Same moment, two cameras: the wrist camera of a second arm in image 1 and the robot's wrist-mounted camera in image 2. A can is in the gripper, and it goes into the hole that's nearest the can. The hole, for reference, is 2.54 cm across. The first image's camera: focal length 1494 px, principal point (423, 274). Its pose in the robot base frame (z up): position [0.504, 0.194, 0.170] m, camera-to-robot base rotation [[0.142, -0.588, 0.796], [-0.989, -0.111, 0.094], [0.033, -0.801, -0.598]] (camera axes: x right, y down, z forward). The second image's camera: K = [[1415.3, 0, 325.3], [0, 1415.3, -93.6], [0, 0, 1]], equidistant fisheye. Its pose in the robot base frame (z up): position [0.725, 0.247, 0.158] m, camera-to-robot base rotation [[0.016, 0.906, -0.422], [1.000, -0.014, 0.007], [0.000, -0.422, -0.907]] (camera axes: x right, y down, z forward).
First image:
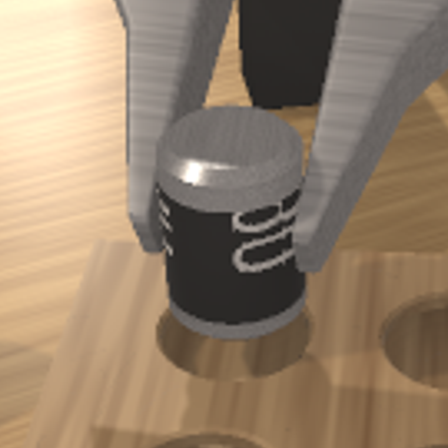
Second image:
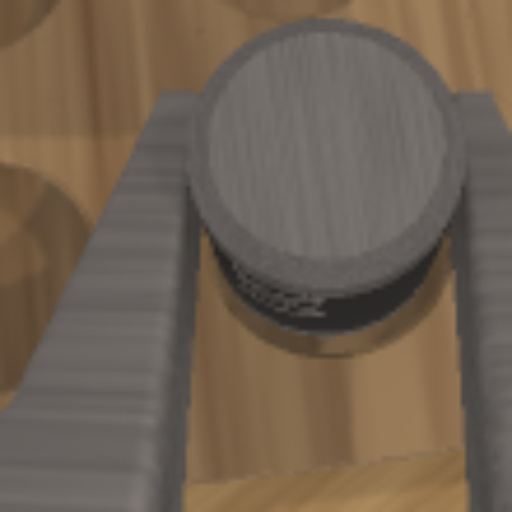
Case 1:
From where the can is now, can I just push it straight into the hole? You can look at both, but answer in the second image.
Yes. It's lined up and straight, so slide it straight in.
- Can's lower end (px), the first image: (238, 304)
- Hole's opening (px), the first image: (235, 329)
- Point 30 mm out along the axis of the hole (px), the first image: (227, 180)
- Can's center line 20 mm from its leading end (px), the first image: (232, 205)
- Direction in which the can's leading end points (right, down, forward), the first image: [-0.03, 0.80, 0.60]
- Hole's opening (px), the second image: (330, 233)
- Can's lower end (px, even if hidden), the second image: (325, 229)
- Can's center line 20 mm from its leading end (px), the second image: (325, 182)
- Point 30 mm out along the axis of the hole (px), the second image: (331, 161)
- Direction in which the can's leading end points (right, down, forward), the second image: [0.00, 0.42, 0.91]
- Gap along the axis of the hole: 4.9 mm
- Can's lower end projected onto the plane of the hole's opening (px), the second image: (325, 238)
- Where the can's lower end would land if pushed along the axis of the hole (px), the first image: (239, 327)
